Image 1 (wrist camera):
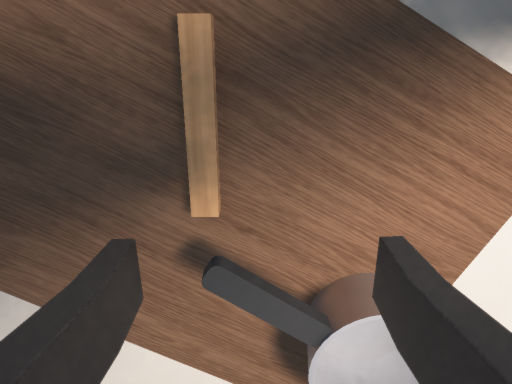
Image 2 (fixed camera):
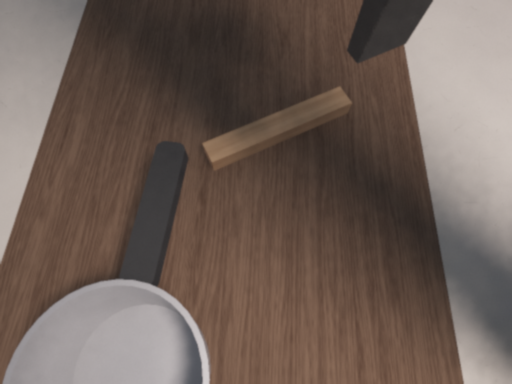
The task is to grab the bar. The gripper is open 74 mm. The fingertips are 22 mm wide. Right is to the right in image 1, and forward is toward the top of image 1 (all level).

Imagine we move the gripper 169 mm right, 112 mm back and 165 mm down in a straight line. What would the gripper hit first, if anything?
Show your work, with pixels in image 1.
Path of the gripper's tip: (257, 269) to (458, 275)
Height above the table: 181 mm to 16 mm
After 239 mm, a finger hits the pan at (404, 315).
Answer: The pan
